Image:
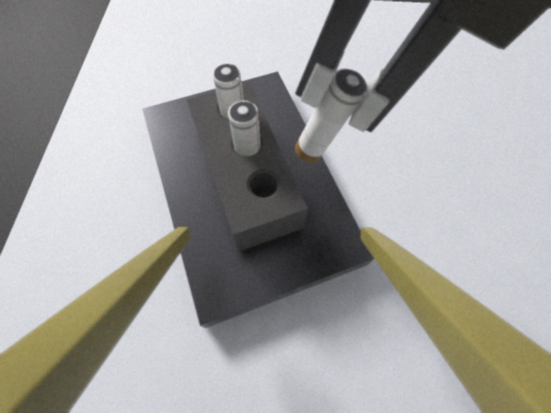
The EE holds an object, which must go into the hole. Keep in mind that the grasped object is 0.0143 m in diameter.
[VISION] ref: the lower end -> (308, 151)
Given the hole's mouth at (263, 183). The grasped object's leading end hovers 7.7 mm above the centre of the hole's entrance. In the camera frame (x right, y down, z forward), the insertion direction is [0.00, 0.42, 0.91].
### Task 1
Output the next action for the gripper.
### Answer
Swing the object's top 13° left, pivoting on its lower end. Shift the object 21.9 mm left and 16.6 mm closer to the camera. Then guide it straight in.
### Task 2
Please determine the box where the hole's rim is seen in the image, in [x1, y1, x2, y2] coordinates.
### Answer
[249, 171, 277, 196]
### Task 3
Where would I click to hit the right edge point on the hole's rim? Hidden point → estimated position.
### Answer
(277, 184)
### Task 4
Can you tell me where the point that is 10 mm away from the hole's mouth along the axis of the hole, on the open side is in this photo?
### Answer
(263, 173)
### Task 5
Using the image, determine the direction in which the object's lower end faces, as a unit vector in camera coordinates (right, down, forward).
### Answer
[-0.23, 0.37, 0.90]
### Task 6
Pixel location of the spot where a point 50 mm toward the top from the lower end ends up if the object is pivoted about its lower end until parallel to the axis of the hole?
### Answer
(321, 75)
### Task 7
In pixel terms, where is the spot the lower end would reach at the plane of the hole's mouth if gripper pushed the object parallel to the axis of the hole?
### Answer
(306, 159)
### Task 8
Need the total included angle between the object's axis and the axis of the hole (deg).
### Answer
14°
